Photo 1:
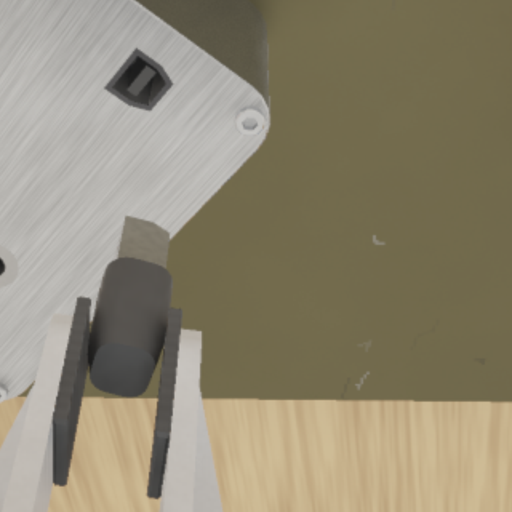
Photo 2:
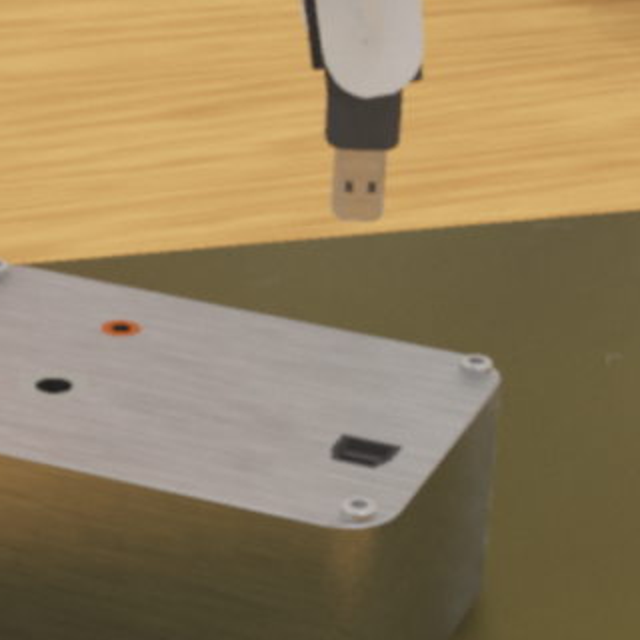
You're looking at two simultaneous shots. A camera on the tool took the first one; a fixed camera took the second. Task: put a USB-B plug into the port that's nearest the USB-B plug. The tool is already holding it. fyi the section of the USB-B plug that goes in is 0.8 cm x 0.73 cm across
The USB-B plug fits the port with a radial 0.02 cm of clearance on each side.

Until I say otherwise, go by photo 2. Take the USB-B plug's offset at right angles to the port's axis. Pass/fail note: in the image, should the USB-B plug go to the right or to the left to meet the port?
To the right

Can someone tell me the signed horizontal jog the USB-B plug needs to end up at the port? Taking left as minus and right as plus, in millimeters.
+3 mm

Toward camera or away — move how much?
6 mm away from the camera.

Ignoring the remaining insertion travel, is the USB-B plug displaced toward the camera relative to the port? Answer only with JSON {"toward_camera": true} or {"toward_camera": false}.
{"toward_camera": true}

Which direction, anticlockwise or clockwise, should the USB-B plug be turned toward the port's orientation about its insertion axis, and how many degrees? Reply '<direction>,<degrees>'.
clockwise,22

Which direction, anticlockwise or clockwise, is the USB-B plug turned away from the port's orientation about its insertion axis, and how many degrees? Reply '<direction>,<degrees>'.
anticlockwise,22

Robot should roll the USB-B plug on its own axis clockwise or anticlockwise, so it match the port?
clockwise
